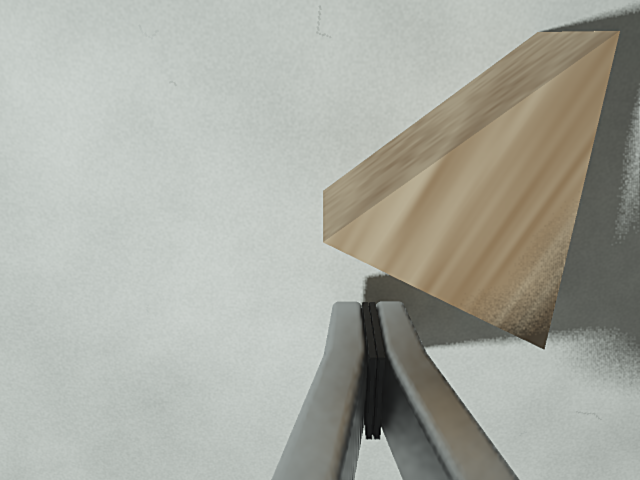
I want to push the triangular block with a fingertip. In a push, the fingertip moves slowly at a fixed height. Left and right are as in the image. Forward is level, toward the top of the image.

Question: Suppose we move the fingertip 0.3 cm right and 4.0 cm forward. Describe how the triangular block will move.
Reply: It slides, and turns clockwise by about 35° (seen from above).

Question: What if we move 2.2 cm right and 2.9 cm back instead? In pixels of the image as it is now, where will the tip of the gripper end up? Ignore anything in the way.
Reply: (451, 442)

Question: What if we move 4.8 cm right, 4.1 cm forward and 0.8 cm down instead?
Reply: (597, 153)
